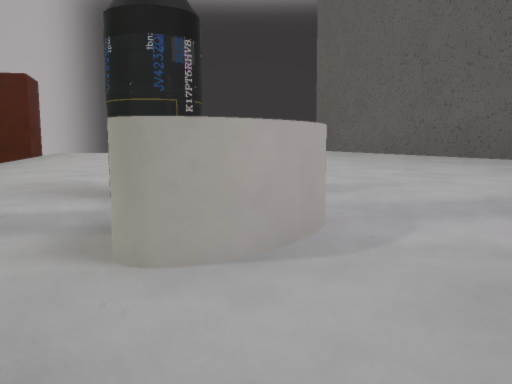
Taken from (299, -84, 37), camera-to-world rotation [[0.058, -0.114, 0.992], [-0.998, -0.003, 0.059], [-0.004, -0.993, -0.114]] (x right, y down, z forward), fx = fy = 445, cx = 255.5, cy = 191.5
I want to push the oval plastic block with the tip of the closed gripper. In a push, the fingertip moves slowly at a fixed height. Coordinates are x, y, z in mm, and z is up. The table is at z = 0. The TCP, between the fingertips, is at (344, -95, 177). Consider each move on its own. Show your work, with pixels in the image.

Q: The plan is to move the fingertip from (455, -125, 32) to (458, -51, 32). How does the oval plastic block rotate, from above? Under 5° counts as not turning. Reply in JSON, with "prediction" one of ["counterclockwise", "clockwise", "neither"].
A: Center of mass: (237, 178)
Path: (401, 155) to (191, 155)
Looking along the push, its line passes 20 mm left of the center of mass.
Pushing on the left turns it clockwise.
Answer: {"prediction": "clockwise"}

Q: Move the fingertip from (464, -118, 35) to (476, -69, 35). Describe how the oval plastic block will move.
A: Center of mass: (237, 178)
Path: (375, 145) to (243, 145)
Looking along the push, its line passes 1 mm left of the center of mass.
That leaves almost no lever to turn it.
Answer: It slides along with almost no turn.
